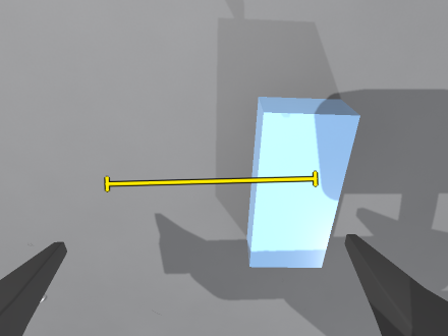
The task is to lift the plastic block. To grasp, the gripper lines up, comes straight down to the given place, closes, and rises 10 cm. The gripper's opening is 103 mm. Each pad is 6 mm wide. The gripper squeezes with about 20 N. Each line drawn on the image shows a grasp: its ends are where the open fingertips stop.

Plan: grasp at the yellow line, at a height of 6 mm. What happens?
A finger hits the plastic block on the way in.
